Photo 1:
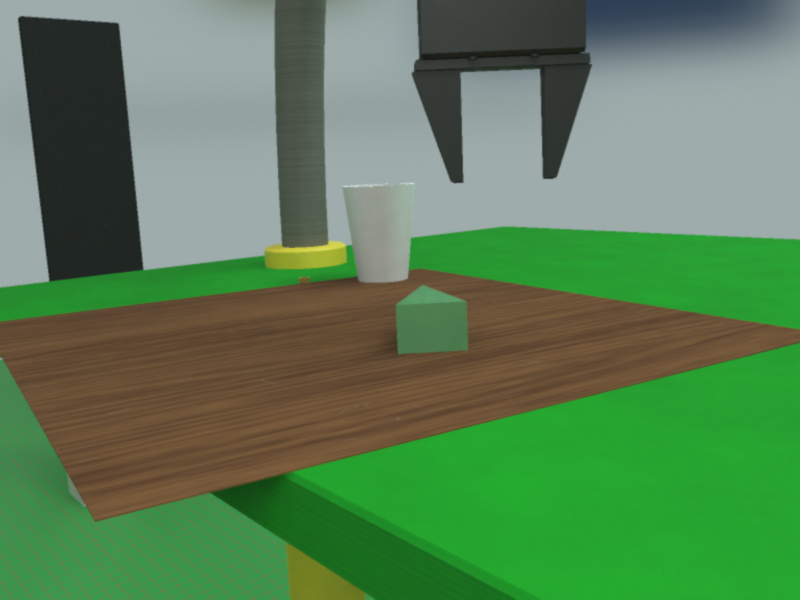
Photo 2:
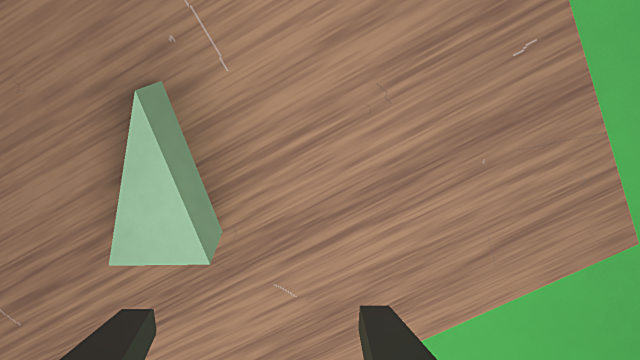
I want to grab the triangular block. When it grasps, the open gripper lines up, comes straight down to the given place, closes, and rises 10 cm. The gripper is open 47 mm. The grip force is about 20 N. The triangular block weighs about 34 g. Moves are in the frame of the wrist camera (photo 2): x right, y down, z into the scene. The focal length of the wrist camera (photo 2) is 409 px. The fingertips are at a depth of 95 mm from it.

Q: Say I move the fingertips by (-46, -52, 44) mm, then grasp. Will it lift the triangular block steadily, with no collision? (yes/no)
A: no

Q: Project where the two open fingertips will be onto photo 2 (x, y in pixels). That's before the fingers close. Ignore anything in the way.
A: (71, 121) and (212, 121)

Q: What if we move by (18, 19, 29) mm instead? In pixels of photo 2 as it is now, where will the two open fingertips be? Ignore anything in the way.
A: (255, 349) and (410, 346)

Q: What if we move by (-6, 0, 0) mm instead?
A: (129, 319) and (333, 316)

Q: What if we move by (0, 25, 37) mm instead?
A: (201, 357) and (348, 354)

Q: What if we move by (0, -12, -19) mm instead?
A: (112, 291) and (368, 288)

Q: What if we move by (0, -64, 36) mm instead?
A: (200, 78) and (348, 79)

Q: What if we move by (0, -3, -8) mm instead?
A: (140, 315) and (362, 312)

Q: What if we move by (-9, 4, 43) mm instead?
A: (180, 286) and (320, 284)
